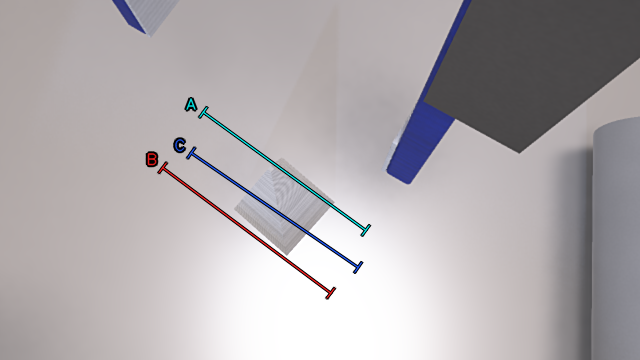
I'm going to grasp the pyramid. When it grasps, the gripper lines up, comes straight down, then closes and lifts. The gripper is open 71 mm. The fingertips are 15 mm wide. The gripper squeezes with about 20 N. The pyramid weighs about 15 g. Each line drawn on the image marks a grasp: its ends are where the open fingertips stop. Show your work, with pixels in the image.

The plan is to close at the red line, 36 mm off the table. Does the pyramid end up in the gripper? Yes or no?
Open fingertips: (162, 167) and (330, 293)
Way in: clear.
Between the pads: nothing. They close 5 mm to the side of it.
Answer: No
